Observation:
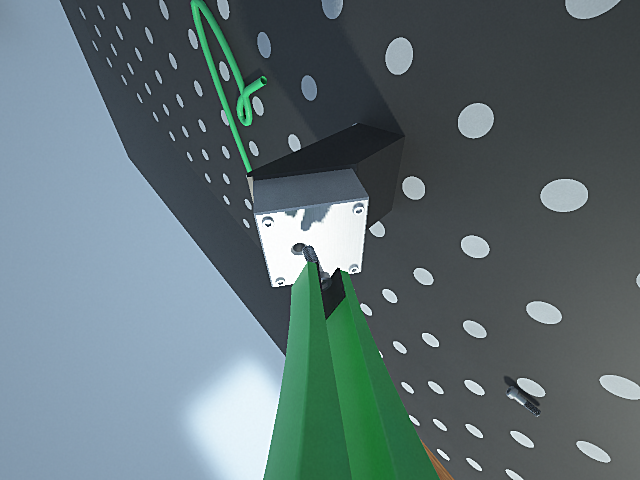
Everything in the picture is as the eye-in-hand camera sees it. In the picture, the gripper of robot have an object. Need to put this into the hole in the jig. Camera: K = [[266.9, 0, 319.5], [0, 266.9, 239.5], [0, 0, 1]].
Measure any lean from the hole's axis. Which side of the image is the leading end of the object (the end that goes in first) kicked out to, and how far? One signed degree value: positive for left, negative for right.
7°
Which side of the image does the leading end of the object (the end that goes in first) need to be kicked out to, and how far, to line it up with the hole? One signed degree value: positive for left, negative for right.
-7°
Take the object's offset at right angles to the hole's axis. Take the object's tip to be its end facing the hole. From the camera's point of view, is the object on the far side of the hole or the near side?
The near side
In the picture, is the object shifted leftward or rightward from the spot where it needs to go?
It's shifted rightward.
